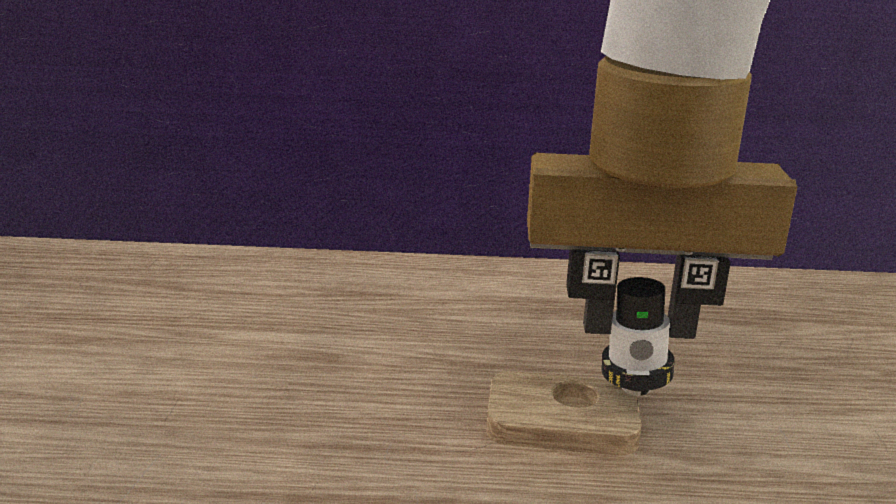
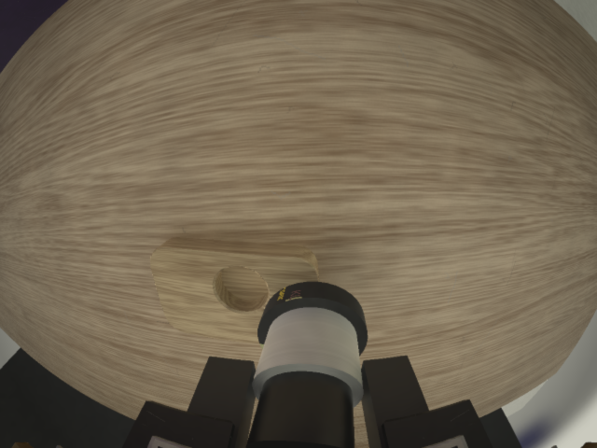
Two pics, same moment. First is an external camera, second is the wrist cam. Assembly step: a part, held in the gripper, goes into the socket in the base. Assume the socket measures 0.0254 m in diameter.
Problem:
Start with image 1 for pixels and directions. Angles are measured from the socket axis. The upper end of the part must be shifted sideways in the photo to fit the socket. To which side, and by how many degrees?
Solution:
Right, 4°

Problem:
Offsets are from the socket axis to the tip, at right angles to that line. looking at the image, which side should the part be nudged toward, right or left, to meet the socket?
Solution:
left

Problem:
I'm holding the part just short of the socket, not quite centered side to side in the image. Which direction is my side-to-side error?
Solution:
Rightward.

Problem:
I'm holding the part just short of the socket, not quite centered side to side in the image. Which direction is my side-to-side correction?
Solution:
Leftward.
